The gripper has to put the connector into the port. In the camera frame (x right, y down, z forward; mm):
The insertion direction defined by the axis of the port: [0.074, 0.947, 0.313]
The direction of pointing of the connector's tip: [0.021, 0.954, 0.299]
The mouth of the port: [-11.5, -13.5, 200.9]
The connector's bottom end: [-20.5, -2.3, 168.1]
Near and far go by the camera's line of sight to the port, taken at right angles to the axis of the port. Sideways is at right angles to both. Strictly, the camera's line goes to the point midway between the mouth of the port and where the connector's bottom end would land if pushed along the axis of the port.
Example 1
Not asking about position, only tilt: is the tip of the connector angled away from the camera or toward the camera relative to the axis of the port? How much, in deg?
toward, 0.6 degrees

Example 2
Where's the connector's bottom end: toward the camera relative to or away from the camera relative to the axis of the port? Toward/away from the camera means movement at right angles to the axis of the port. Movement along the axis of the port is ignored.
toward

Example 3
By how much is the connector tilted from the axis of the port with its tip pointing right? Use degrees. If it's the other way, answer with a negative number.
-3.1

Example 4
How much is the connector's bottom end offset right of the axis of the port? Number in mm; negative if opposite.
-12.8
